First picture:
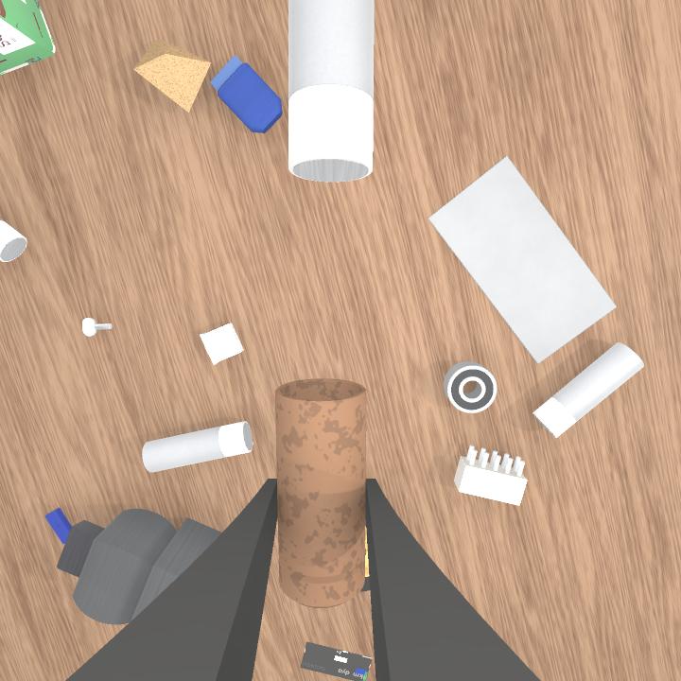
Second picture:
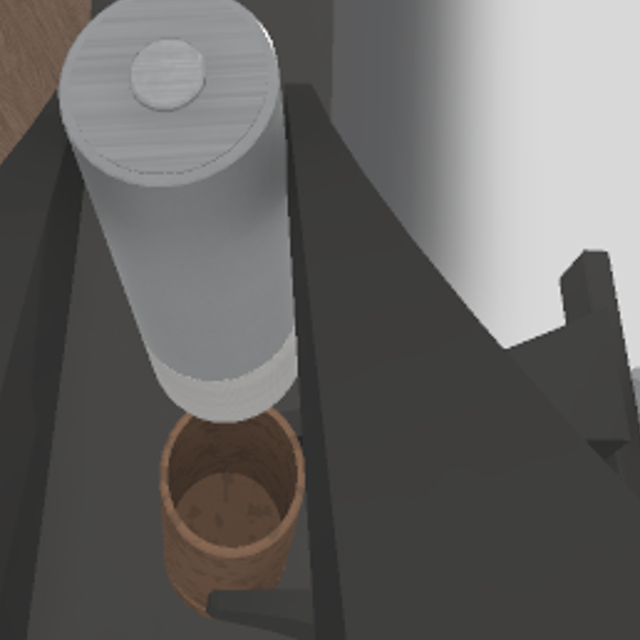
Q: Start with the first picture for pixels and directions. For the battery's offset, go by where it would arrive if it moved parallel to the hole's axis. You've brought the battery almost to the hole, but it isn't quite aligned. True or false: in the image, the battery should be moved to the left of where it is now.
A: True
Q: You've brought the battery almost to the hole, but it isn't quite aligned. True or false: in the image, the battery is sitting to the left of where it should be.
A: False
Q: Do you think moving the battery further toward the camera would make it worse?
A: No
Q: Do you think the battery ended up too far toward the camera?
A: No
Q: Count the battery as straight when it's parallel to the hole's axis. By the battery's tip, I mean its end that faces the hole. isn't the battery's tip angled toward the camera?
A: yes
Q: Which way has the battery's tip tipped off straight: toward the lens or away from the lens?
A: Toward the lens, by 6°.
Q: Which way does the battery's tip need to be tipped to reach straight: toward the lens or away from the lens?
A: Away from the lens, by 6°.
